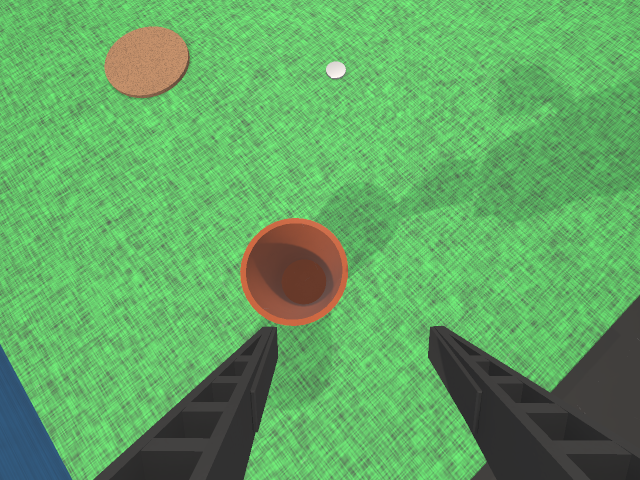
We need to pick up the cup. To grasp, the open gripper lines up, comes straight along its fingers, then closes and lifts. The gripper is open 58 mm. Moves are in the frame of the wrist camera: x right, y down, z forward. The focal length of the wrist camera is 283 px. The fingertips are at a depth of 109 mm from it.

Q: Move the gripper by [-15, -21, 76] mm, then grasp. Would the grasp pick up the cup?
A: Yes.

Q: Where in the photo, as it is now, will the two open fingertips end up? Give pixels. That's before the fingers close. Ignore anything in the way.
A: [272, 268] and [360, 267]

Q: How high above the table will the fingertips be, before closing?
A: 69 mm
